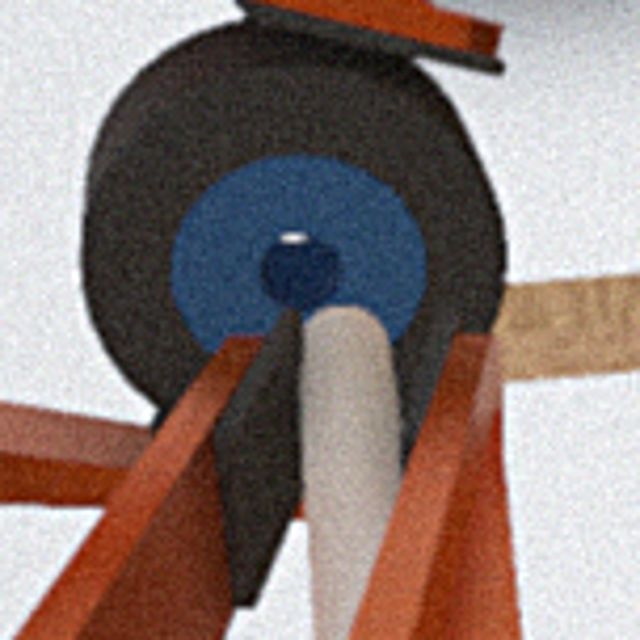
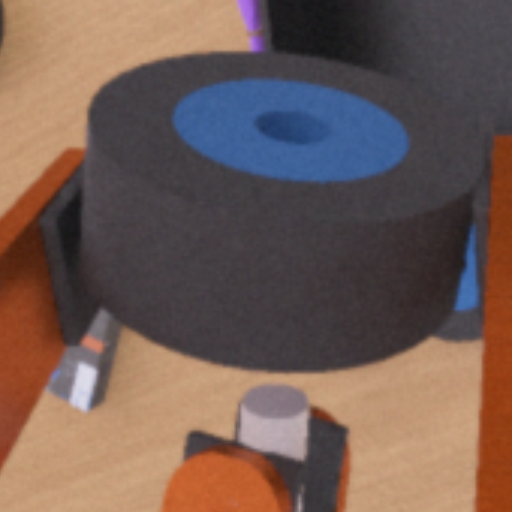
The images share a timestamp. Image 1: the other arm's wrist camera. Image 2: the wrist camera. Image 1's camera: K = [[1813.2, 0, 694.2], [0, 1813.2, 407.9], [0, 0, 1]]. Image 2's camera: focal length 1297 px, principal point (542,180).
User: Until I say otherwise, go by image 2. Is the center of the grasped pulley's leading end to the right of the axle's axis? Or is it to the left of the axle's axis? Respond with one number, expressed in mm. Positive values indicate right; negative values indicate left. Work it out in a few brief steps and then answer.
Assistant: Leading end at (275,268), axle at (275,401)
Gap along the axis ≈ 22.2 mm
Pushed straight on, it lands at (265,414)
Its miss has a component of 9.4 px left
Scale that way ≈ 7.45 px/mm
Offset = 9.4 / 7.45 = 1.3 mm
=> -1.3
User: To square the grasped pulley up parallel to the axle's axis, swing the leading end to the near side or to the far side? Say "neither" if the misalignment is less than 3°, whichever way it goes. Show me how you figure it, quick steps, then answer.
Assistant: If it were straight, the grasped pulley would be seen about 63° from end-on
It's seen about 59° from end-on
Its back end leans 63 - 59 = 4° to the near side, so its leading end points to the far side
=> Near side
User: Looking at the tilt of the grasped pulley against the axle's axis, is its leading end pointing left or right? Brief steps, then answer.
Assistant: Leading end at (275,268)
20 mm back along its center line: (293,129)
If it were straight, that would be at (285,123)
The difference has a component of 8.4 px right
At about 8.28 px/mm, that's 8.4 / 8.28 = 1.0 mm
Its back end leans asin(1.0 / 20) = 3° that way, so its leading end points left
=> Left
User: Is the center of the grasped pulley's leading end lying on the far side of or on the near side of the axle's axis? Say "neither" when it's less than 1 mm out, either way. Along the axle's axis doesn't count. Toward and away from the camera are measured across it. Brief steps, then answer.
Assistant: Image 2: leading end at (275,268), axle at (275,401)
Image 1: leading end at (301,273), axle at (343,347)
Let g be the gap along the axis, d the offset away from image 2's camera, and s the offset to the right in image 2
s ≈ -1.3 mm
In image 2 it looks 16.9 mm out along the axis: 0.85 g + 0.53 d = 16.9
In image 1 it looks -3.7 mm across the axis (right is positive): 0.9 d + 0.44 s = -3.7
Solving: g = 22.0 mm, d = -3.5 mm
=> Near side
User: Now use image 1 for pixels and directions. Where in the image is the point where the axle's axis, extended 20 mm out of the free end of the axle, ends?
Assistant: (335,280)
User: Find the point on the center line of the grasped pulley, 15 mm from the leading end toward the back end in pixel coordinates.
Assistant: (291,221)
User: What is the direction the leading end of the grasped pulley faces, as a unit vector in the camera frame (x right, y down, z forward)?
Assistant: [0.26, 0.47, -0.84]
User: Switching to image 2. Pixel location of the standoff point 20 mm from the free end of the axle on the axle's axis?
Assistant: (284,271)
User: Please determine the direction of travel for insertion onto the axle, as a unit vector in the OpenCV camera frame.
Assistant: [-0.14, 0.92, 0.37]
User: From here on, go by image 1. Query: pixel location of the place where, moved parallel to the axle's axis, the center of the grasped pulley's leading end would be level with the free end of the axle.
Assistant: (306,348)
